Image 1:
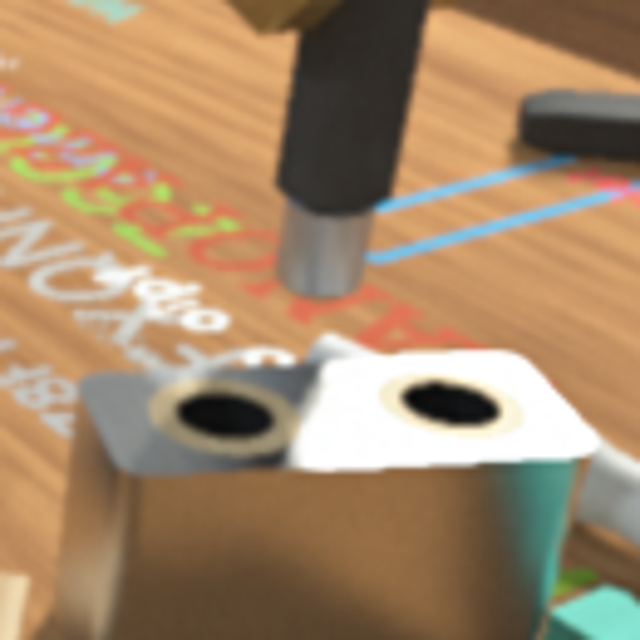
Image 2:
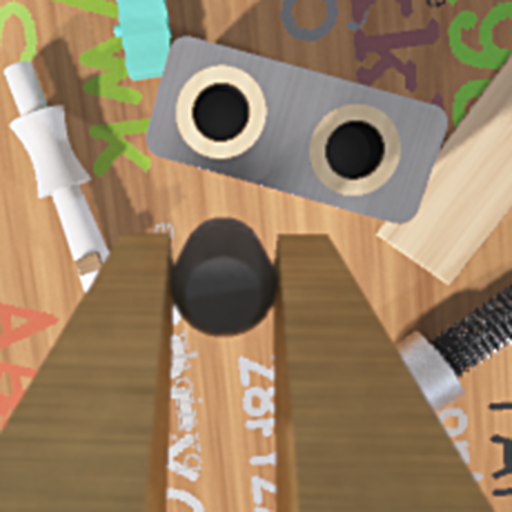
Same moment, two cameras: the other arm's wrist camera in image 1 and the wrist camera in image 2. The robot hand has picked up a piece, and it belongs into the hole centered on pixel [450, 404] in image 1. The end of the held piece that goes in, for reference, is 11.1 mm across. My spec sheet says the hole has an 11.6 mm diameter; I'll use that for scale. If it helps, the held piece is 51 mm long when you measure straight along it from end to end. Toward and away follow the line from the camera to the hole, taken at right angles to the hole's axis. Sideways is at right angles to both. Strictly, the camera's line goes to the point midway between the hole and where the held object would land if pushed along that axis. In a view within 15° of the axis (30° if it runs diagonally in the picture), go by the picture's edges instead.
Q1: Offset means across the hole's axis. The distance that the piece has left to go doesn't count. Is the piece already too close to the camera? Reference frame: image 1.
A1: No
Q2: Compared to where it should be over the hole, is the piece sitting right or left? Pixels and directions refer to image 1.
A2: left
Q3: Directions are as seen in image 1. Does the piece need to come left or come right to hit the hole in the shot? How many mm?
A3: Right, 18.3 mm
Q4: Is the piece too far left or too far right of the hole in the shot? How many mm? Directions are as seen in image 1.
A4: Left, 18.3 mm
